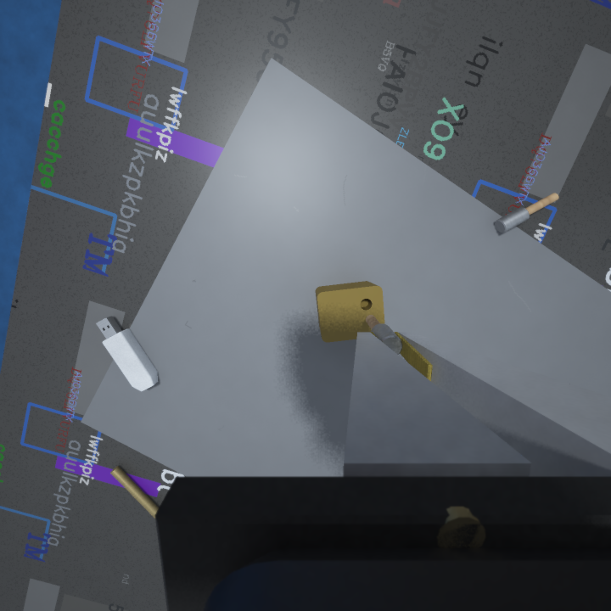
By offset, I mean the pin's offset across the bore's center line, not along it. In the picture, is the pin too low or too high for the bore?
It's too low in the picture.

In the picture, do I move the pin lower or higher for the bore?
Move it higher in the picture.

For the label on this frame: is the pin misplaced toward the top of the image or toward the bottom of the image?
Bottom

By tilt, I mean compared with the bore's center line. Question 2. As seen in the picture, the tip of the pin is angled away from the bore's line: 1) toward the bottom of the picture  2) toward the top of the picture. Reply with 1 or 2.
2

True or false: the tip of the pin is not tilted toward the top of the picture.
False

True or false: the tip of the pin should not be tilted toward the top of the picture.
True

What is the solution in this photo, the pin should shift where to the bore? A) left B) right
B

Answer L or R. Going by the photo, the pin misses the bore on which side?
L

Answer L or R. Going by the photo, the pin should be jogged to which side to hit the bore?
R
